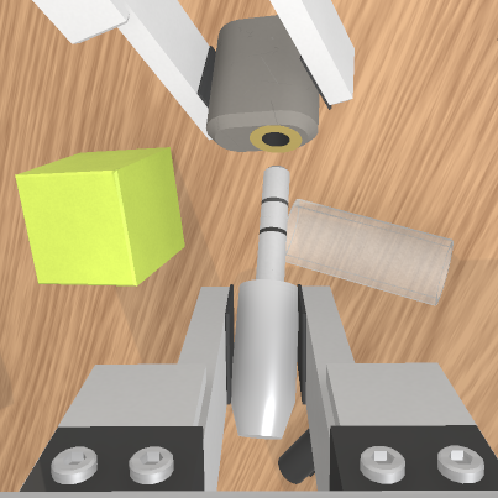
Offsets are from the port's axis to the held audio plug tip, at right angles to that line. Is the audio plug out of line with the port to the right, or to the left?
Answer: right
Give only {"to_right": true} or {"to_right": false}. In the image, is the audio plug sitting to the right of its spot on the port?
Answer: {"to_right": true}
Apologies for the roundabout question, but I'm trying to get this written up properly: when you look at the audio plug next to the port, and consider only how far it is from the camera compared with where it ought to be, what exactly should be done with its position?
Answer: Move it closer to the camera
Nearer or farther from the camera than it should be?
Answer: farther
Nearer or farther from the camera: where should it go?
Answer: nearer
